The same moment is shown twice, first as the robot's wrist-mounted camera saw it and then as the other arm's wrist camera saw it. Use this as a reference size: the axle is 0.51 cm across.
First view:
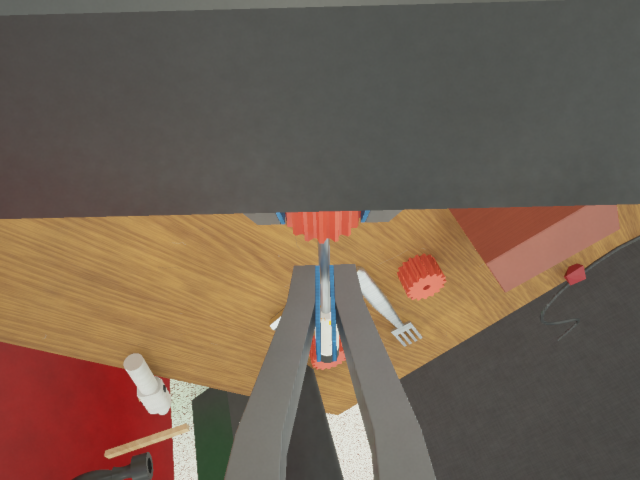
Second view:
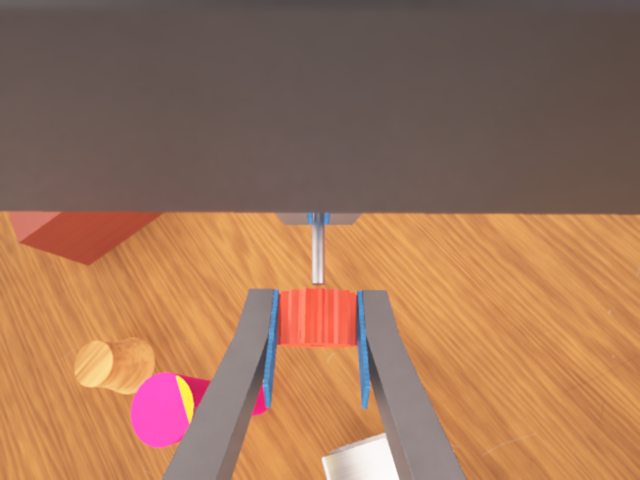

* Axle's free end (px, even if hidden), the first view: (322, 225)
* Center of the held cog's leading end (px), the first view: (322, 215)
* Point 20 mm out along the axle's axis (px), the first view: (321, 187)
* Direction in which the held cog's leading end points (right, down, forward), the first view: [0.02, 0.68, 0.74]
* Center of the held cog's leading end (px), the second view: (318, 294)
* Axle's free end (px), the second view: (318, 284)
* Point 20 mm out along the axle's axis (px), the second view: (318, 337)
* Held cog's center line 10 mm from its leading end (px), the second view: (317, 321)
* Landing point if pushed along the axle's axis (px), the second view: (318, 284)
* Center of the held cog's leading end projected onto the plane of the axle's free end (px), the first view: (323, 222)
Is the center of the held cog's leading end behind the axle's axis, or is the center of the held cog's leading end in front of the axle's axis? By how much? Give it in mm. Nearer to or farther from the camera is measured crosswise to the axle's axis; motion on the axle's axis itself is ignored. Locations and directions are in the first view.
1.5 mm behind
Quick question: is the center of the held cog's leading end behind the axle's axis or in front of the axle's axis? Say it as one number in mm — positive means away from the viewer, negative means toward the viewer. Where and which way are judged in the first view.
1.5
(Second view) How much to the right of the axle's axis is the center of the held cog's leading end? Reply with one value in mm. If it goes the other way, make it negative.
-0.1
